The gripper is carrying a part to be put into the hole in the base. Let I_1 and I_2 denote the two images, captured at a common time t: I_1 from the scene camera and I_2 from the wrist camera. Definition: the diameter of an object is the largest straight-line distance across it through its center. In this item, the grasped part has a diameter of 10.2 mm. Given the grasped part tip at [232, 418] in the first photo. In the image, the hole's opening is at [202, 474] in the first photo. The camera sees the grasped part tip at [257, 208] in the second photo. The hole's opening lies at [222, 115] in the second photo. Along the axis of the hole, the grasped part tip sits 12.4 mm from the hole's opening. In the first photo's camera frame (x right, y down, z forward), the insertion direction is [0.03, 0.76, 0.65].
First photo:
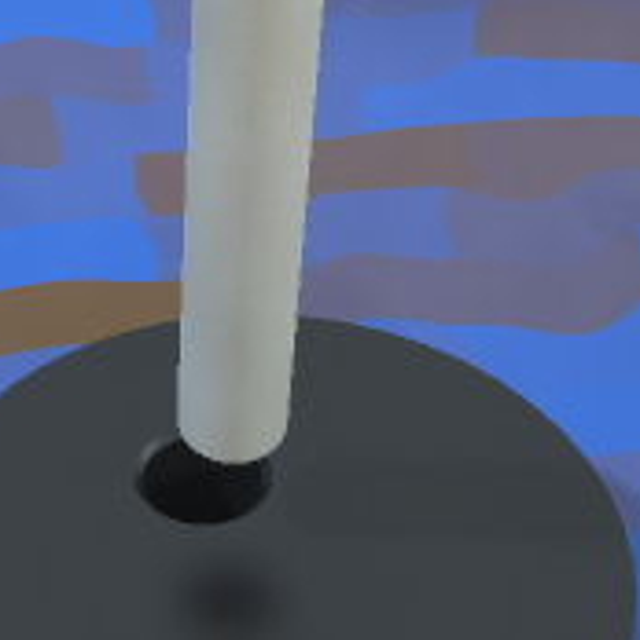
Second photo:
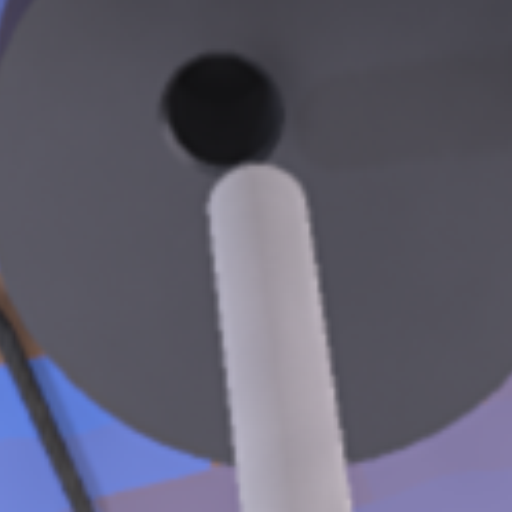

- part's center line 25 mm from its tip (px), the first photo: [242, 251]
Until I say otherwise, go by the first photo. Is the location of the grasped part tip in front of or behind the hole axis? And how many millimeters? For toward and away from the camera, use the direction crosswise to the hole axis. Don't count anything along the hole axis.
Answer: 4.6 mm in front
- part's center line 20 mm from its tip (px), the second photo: [273, 335]
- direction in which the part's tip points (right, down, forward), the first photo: [0.02, 0.64, 0.76]
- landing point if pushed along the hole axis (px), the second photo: [253, 153]
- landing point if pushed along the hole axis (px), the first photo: [230, 509]
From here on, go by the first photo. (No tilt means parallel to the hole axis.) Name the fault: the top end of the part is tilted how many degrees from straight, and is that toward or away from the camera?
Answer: 10 degrees toward the camera
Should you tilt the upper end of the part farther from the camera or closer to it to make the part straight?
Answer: farther
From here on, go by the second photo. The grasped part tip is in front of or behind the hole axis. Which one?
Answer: behind
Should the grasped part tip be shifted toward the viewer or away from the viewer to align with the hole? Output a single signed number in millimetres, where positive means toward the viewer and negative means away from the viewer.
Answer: 4.3
